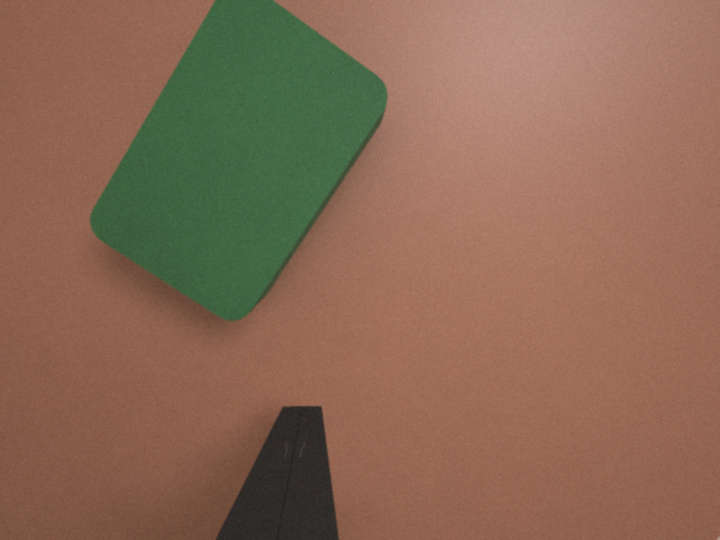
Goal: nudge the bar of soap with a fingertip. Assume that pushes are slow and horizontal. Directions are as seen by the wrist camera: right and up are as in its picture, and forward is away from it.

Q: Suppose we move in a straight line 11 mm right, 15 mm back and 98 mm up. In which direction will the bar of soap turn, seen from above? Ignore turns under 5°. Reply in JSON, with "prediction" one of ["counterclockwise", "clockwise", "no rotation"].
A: {"prediction": "counterclockwise"}

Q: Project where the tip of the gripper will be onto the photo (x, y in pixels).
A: (334, 79)

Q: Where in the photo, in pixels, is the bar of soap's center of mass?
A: (246, 164)
